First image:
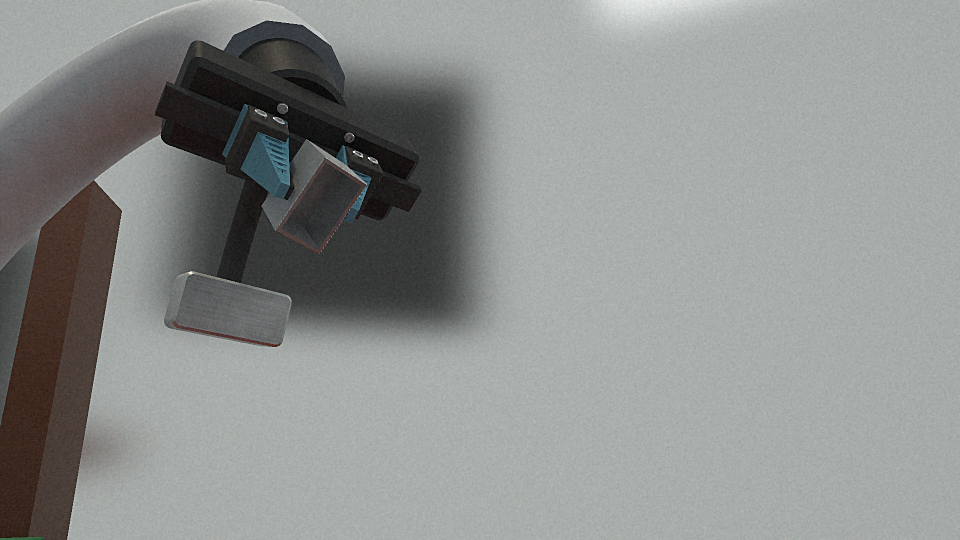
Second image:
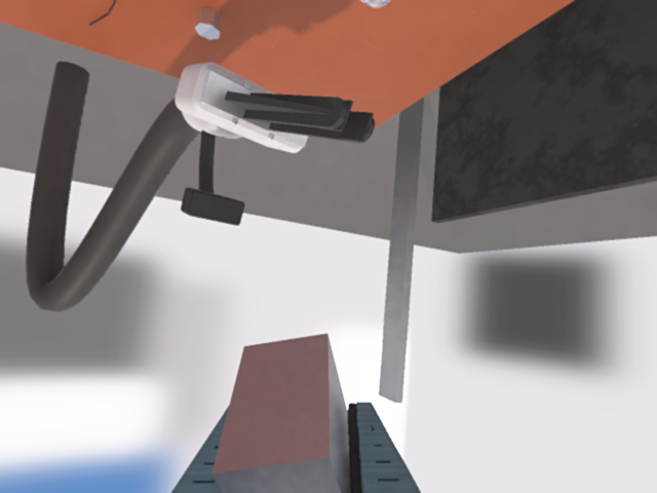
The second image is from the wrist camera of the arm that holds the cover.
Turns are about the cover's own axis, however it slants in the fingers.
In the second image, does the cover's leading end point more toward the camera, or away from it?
away
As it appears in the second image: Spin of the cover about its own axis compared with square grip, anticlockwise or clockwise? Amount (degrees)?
anticlockwise, 11 degrees
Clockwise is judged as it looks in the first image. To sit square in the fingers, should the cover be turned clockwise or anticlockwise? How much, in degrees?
anticlockwise, 11 degrees
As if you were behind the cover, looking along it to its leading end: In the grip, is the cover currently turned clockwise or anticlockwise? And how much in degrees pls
anticlockwise, 11 degrees
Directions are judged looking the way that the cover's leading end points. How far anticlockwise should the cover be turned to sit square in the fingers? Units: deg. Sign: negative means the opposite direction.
-11
